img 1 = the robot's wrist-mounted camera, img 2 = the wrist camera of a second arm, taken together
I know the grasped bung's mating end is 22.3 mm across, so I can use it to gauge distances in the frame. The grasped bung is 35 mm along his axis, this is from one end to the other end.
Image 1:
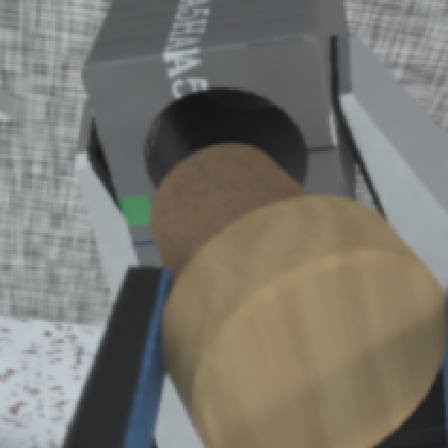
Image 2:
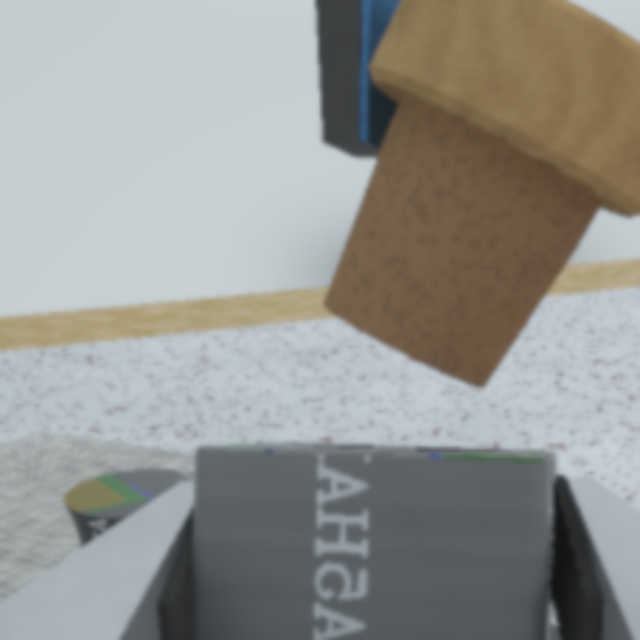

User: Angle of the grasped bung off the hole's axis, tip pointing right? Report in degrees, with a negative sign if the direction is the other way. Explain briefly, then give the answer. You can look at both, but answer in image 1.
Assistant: Tip at (217, 205)
30 mm back along its center line: (312, 347)
If it were straight, that would be at (188, 363)
The difference has a component of 118.9 px right
At about 8.99 px/mm, that's 118.9 / 8.99 = 13.2 mm
Its rear end leans asin(13.2 / 30) = 26° that way, so its tip points left
Answer: -26
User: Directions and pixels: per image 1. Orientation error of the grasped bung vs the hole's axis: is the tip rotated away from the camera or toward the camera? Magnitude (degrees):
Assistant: 5 degrees away
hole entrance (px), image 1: (226, 159)
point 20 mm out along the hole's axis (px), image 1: (210, 246)
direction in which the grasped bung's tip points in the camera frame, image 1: [-0.39, -0.47, 0.79]
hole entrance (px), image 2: (402, 448)
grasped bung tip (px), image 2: (404, 345)
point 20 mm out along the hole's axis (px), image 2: (408, 255)
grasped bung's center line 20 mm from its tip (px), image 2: (494, 168)
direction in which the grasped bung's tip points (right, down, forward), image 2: [-0.45, 0.87, 0.20]
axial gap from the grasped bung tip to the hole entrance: 10.6 mm
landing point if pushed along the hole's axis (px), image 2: (401, 448)
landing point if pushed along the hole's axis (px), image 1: (225, 162)
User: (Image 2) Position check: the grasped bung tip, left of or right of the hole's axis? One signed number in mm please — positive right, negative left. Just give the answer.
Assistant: -0.2
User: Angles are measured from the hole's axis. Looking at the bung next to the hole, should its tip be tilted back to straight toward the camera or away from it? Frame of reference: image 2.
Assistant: Its tip should be tilted back toward the camera.
